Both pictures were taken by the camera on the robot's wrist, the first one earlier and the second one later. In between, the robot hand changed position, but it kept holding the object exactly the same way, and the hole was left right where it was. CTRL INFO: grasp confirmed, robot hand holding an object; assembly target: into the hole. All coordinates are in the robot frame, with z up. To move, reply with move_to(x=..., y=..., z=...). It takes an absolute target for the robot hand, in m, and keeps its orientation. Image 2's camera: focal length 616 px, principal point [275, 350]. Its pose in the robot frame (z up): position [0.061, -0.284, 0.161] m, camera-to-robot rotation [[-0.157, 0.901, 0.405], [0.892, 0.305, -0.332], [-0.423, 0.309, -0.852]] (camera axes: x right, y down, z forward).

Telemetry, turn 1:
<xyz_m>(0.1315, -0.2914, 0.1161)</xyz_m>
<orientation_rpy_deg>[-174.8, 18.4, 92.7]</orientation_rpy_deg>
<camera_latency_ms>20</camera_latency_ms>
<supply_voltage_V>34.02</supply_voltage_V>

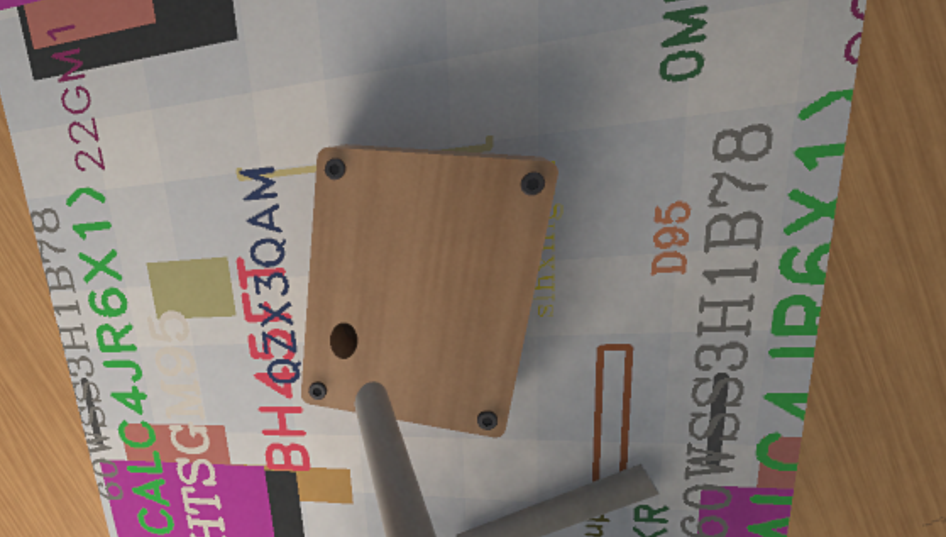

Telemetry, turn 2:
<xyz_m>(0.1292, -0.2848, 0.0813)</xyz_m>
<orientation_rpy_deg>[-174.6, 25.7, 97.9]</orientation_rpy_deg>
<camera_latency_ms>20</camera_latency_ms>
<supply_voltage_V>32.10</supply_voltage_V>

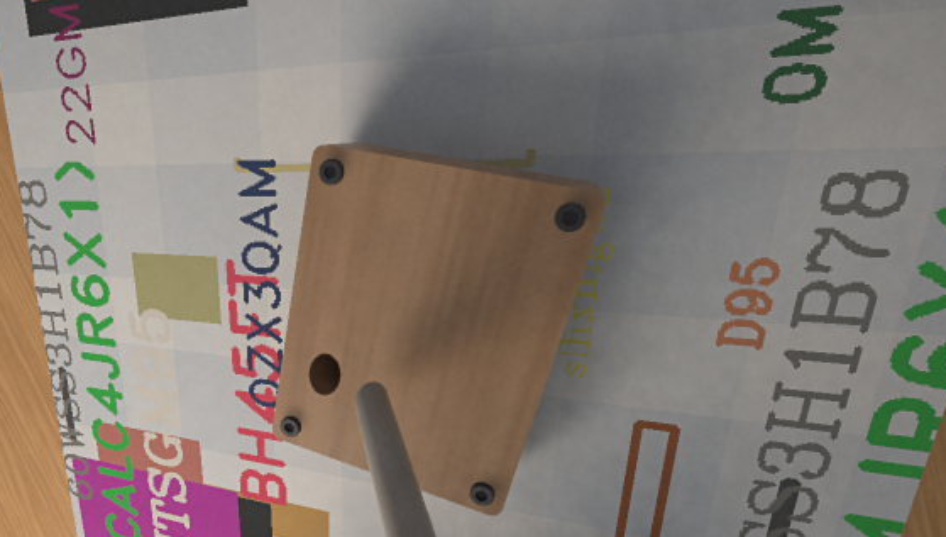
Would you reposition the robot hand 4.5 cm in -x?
move_to(x=0.0842, y=-0.2848, z=0.0813)
